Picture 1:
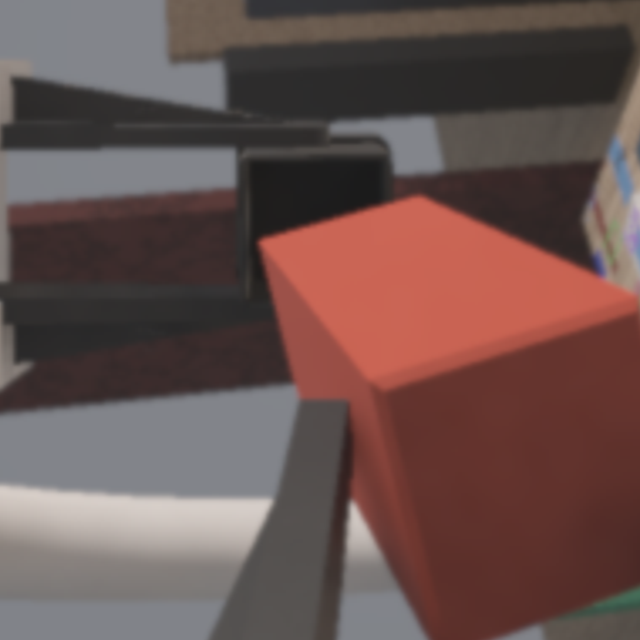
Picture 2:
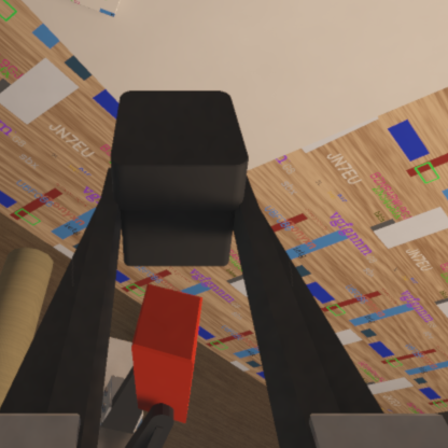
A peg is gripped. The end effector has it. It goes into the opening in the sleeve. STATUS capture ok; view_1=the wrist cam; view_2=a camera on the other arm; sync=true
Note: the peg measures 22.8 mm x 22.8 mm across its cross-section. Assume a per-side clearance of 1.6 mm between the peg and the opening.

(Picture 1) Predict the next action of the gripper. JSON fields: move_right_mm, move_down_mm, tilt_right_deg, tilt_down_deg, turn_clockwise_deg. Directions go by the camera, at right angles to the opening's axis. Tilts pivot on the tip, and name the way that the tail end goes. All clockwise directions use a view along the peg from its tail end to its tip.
{"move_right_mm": -4.9, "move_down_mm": -1.1, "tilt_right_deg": -8, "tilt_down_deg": 0, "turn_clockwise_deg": 14}
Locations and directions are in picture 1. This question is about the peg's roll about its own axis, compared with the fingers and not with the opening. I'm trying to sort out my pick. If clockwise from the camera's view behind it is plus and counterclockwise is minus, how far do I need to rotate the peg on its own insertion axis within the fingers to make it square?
14°
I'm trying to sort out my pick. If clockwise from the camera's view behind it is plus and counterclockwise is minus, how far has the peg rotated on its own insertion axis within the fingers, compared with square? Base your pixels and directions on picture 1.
-14°
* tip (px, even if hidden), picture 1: (358, 297)
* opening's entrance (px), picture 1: (316, 230)
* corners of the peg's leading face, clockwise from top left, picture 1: (266, 244), (413, 203), (448, 347), (303, 392)
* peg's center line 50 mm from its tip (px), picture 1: (455, 391)
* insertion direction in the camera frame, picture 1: [-0.08, 0.00, 1.00]
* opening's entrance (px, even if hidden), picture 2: (174, 223)
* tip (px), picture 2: (168, 319)
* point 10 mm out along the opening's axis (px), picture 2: (174, 245)
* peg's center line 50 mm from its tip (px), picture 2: (167, 367)
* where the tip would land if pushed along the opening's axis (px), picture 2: (170, 210)
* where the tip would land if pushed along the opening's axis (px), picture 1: (342, 235)
